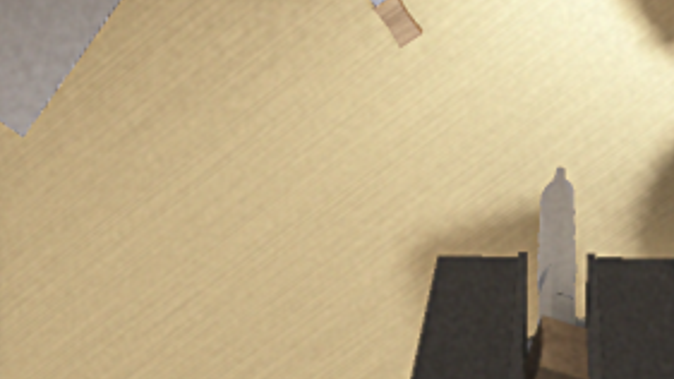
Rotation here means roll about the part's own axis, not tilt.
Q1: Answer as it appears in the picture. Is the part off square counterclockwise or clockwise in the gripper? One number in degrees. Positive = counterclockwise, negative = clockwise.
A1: -19
